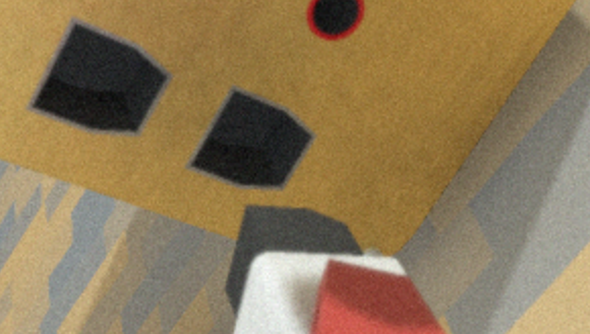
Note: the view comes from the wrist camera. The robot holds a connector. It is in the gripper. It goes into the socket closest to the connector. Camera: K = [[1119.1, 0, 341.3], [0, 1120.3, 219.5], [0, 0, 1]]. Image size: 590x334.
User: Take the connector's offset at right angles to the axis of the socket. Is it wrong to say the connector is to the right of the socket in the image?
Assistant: Yes
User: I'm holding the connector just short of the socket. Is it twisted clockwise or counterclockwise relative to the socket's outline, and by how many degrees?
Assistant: Counterclockwise, 17 degrees.
